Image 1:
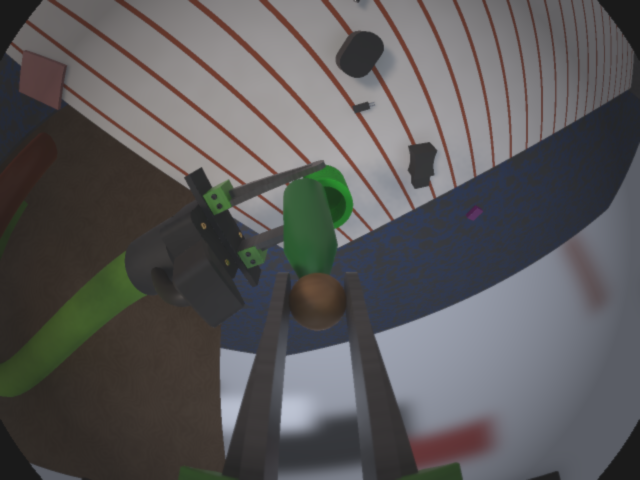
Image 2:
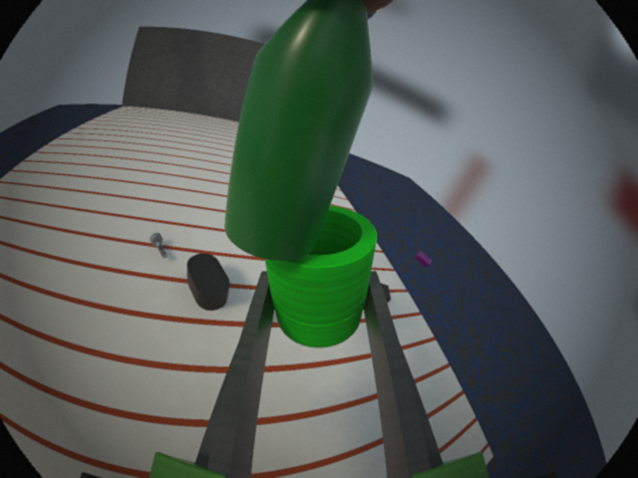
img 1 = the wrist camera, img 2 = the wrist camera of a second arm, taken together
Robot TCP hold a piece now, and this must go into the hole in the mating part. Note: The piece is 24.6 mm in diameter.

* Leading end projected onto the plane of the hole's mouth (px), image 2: (273, 244)
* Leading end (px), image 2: (271, 230)
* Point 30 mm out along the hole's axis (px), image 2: (319, 125)
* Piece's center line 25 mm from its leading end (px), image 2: (294, 136)
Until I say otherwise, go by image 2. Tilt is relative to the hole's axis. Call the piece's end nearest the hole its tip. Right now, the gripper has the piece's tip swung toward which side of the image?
Left
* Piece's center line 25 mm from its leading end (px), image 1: (308, 225)
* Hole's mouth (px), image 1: (325, 206)
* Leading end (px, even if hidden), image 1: (304, 195)
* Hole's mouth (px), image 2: (319, 228)
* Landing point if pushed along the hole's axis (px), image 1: (304, 192)
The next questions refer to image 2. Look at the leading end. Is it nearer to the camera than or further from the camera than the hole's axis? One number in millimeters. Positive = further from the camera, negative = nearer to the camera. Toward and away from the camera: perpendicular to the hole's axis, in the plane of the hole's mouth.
-6.9
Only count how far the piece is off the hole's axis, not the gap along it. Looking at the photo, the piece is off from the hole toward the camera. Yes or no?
Yes
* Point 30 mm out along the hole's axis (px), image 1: (327, 229)
